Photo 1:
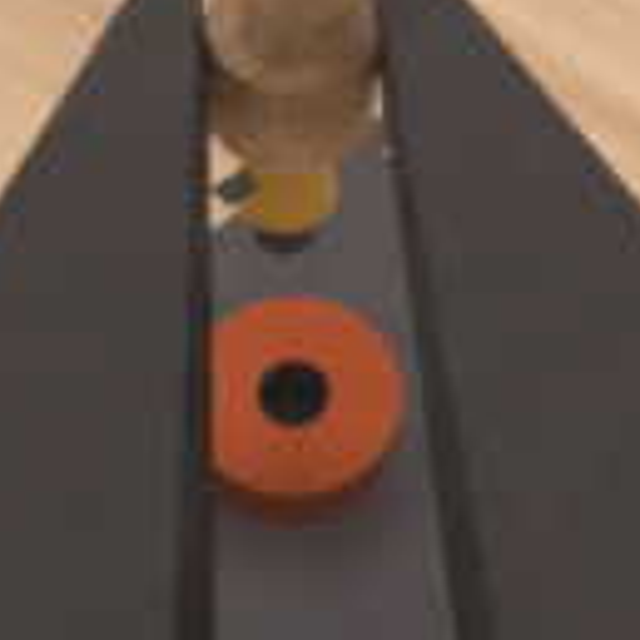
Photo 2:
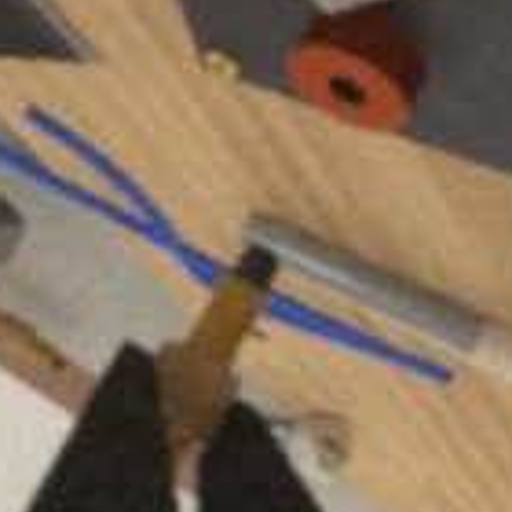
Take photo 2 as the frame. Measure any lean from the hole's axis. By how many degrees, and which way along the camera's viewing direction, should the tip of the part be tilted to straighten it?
3° away from the camera

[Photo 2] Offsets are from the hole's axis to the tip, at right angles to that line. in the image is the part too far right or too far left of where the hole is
too far right

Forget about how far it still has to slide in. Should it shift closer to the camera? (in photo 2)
Yes

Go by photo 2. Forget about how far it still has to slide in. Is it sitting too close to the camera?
No
